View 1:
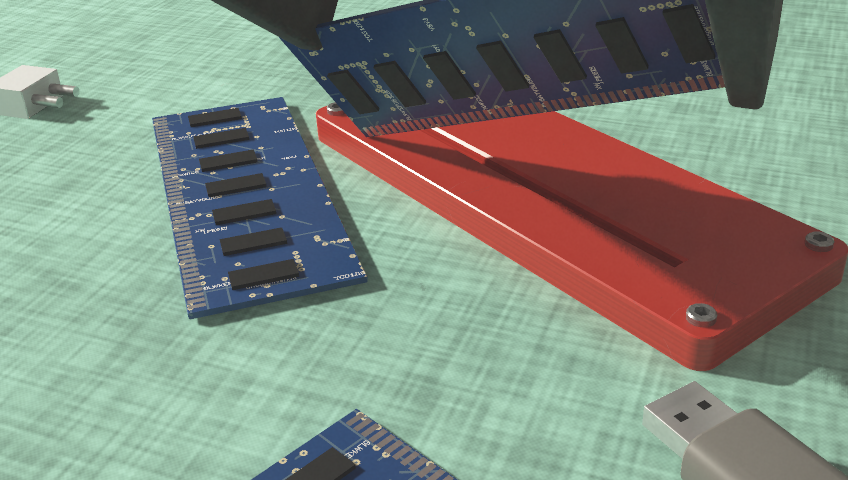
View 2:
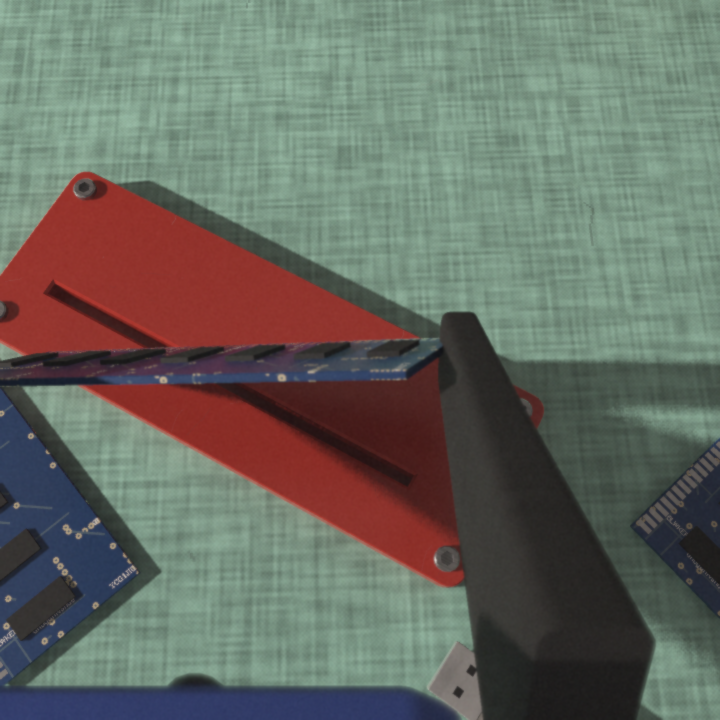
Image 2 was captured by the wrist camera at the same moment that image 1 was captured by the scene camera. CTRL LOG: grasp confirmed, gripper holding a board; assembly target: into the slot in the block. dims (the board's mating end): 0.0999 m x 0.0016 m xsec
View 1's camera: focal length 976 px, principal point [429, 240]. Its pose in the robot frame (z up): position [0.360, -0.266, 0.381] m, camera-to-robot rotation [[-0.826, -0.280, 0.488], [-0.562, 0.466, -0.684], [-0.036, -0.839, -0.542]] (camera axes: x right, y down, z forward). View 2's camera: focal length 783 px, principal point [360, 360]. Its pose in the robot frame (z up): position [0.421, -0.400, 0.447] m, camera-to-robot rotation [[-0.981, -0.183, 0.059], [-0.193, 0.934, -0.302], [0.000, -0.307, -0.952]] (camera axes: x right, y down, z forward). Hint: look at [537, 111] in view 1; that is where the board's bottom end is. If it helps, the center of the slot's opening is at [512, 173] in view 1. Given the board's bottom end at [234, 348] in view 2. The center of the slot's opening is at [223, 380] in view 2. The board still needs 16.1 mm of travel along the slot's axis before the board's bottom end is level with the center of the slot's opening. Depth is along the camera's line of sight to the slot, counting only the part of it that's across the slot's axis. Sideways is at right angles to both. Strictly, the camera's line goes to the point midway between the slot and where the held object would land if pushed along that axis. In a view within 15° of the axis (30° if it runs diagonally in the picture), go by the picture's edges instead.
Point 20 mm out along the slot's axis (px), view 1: [513, 97]
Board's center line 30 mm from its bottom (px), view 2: [159, 371]
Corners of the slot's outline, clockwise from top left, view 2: [58, 284], [409, 472], [403, 483], [50, 294]
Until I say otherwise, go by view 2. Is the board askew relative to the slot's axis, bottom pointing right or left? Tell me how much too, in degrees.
Right, 29.3°
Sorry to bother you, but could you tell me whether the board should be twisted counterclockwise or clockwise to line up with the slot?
Clockwise
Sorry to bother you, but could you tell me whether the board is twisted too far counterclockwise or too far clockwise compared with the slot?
Counterclockwise
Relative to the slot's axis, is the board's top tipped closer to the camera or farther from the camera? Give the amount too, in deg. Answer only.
Closer, 15.3°
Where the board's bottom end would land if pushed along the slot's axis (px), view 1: [535, 172]
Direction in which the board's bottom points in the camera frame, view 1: [0.49, 0.54, 0.68]
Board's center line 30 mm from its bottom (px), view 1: [478, 22]
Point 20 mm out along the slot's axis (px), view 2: [208, 353]
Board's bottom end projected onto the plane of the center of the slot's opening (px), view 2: [244, 369]
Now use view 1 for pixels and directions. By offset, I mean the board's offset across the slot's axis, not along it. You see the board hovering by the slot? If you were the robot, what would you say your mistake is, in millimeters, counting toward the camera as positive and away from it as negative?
-0.9 mm
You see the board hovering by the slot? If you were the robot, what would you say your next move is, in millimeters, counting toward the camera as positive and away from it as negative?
+0.9 mm
